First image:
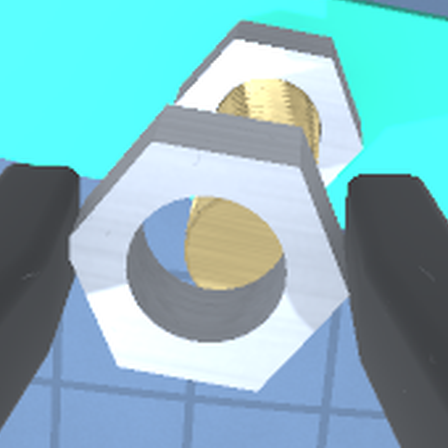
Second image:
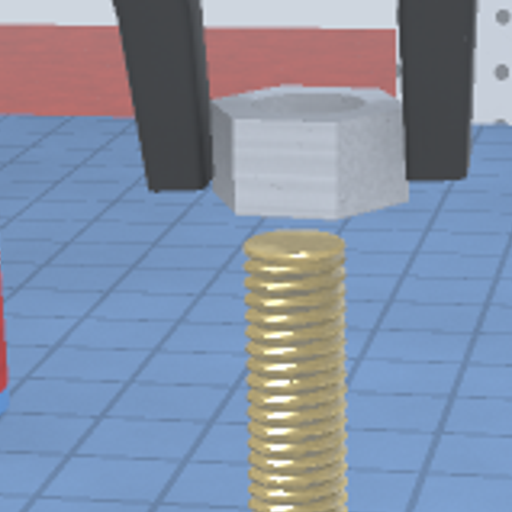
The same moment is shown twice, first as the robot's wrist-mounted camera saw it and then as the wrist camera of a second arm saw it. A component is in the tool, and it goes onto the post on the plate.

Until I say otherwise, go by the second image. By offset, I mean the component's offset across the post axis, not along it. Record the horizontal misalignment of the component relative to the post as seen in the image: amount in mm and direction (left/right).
2.3 mm right

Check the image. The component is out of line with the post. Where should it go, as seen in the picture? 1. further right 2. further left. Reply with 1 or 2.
2

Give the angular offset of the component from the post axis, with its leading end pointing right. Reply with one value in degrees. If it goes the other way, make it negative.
0.0

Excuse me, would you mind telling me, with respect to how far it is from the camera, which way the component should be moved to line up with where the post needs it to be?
Farther from the camera

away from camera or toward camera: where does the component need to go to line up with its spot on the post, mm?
away from camera, 7.5 mm
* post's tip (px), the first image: x=248, y=254
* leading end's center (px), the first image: x=216, y=222
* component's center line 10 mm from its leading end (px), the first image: x=208, y=257
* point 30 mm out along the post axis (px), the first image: x=231, y=370
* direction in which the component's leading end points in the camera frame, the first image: [0.05, -0.16, 0.99]
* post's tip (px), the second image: x=294, y=241
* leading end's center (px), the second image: x=309, y=197
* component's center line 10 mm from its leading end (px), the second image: x=308, y=128
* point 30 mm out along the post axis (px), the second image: x=291, y=37
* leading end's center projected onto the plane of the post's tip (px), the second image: x=309, y=254
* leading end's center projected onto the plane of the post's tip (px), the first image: x=222, y=196
